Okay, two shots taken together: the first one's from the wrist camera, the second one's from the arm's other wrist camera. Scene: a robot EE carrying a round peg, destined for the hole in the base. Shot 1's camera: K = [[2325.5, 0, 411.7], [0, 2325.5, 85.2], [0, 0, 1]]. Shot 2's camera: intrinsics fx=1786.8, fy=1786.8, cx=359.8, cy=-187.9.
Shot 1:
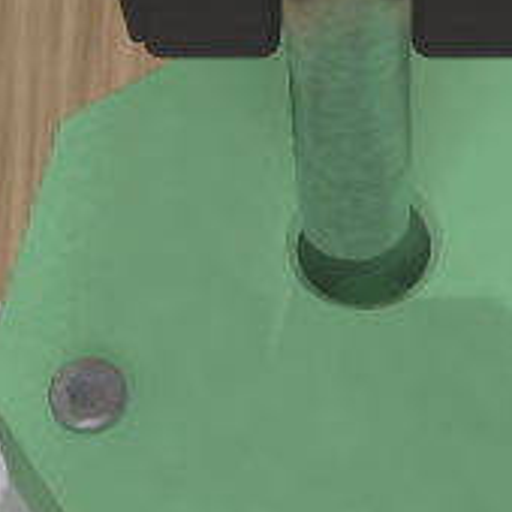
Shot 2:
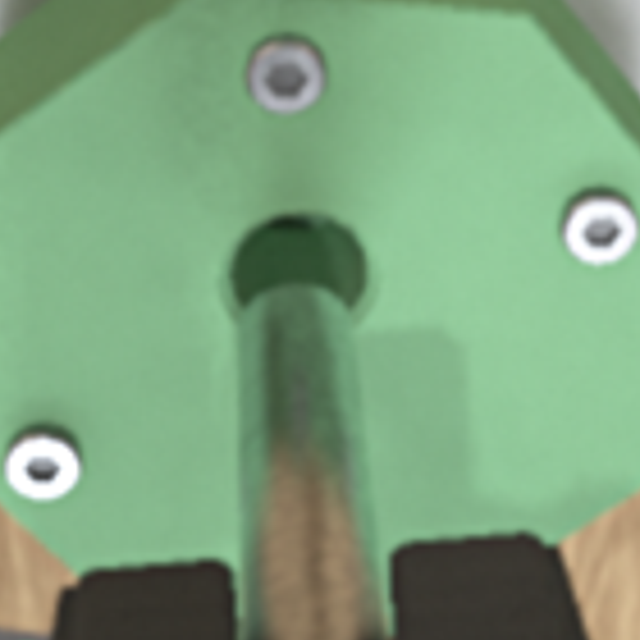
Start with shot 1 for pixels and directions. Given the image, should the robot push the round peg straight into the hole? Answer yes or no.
Yes. It's lined up and straight, so push it straight in.
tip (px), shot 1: (354, 211)
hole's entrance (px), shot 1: (363, 241)
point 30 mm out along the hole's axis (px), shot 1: (356, 14)
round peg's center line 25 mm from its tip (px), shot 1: (347, 17)
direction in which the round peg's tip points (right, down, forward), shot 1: [0.00, 0.56, 0.83]
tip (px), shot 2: (294, 334)
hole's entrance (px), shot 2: (299, 280)
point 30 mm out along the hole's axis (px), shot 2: (320, 578)
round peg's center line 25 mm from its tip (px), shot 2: (312, 595)
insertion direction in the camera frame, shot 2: [-0.07, -0.34, 0.94]
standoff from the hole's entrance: 5.5 mm
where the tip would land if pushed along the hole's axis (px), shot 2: (292, 289)
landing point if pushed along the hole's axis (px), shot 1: (355, 248)
